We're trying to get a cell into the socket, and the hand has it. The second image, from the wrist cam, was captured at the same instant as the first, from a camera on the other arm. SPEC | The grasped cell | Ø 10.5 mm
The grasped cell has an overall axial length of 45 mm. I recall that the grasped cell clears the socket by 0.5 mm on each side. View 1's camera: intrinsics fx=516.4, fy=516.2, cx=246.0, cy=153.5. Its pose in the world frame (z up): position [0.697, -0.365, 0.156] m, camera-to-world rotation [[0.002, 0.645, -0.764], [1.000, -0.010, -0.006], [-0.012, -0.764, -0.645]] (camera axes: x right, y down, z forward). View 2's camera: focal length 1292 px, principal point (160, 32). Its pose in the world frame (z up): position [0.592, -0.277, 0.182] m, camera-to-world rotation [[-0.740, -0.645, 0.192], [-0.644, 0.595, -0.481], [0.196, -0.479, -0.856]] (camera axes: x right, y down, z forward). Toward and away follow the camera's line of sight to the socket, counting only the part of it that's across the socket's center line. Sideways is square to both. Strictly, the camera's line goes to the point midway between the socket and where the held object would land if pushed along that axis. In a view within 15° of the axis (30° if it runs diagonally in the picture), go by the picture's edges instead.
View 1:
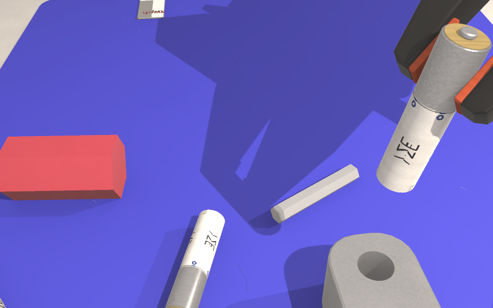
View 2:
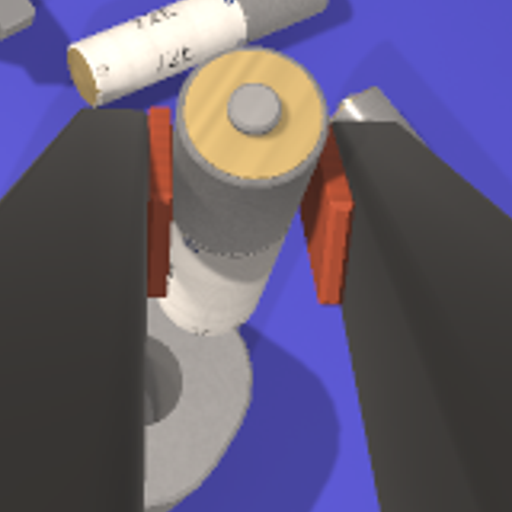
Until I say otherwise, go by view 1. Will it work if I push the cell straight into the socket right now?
No. Swing the cell's top 9.6° left, pivoting on its tip. Then slide it straight in.
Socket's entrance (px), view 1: (375, 265)
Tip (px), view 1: (395, 178)
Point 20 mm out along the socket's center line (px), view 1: (386, 222)
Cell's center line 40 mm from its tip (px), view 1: (459, 52)
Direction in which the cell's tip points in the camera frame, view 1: [-0.14, 0.70, 0.70]
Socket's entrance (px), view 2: (137, 379)
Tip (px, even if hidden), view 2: (208, 283)
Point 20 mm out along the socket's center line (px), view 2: (170, 333)
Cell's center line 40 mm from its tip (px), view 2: (247, 134)
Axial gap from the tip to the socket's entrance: 37.0 mm
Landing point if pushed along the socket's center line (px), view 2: (139, 377)
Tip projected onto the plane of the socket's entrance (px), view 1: (374, 265)
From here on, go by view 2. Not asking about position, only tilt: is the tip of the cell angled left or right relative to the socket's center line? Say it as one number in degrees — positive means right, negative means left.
+9.1
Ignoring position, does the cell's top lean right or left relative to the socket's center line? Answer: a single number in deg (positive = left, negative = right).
+9.1
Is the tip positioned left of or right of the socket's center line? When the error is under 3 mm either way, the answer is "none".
none
